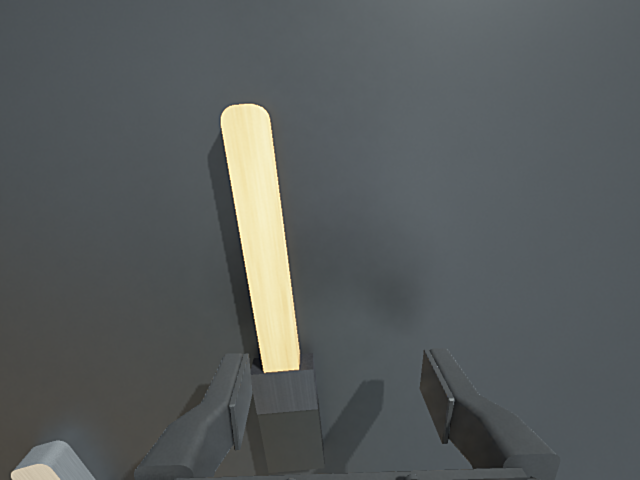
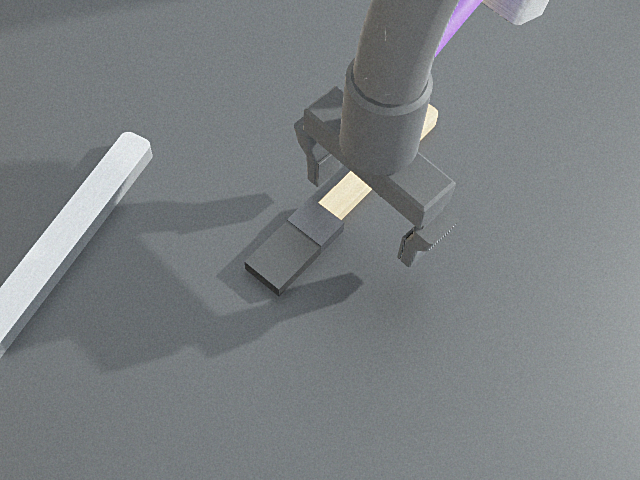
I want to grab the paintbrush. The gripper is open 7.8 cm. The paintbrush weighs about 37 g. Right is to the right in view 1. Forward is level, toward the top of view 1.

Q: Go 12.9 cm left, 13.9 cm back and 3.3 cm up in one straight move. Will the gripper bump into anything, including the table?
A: No.
